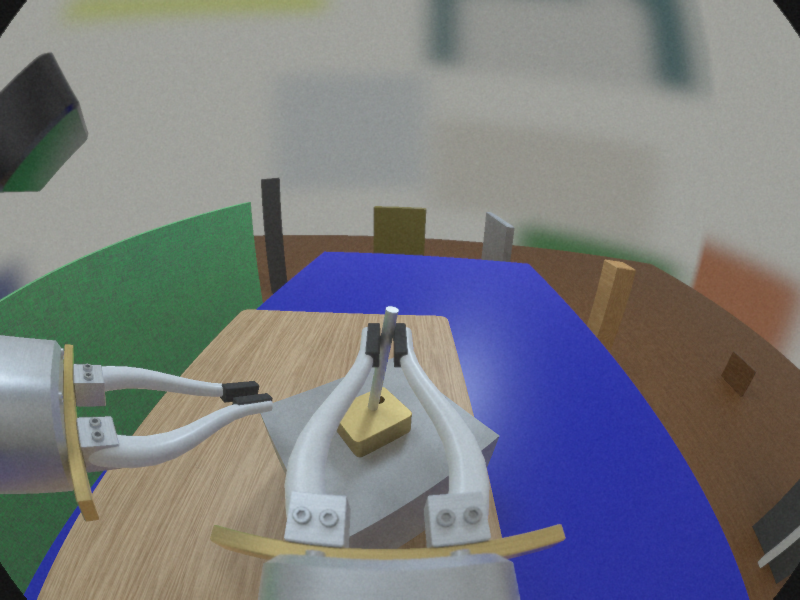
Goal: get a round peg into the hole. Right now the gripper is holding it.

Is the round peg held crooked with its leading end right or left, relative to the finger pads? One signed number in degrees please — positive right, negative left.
-9

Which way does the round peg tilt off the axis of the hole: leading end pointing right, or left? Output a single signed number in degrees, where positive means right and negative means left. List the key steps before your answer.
Leading end at x=372, y=406
50 mm back along its center line: x=386, y=340
If it were straight, that would be at x=370, y=338
The difference has a component of 15.5 px right
At about 1.91 px/mm, that's 15.5 / 1.91 = 8.1 mm
Its top leans asin(8.1 / 50) = 9° that way, so its leading end points left
Answer: -9

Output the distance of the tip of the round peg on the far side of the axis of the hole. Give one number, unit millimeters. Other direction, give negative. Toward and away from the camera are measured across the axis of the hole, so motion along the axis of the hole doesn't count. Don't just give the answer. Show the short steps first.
Leading end at x=372, y=406, hole at x=378, y=399
Gap along the axis ≈ 0.7 mm
Pushed straight in, it lands at x=372, y=407
Its miss has a component of 7.9 px toward the camera
Scale that way ≈ 1.09 px/mm
Offset = 7.9 / 1.09 = 7.2 mm
Answer: -7.2
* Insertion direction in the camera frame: [-0.03, 0.91, 0.41]
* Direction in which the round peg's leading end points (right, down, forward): [-0.19, 0.89, 0.40]
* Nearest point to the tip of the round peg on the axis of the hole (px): x=378, y=398
